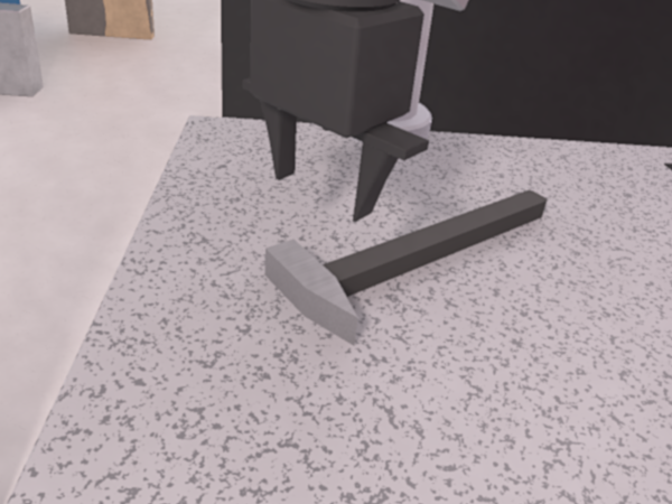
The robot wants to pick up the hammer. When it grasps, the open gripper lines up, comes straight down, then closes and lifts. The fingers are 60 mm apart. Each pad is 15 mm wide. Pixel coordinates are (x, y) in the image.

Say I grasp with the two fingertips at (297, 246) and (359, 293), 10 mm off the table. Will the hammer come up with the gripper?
Yes.
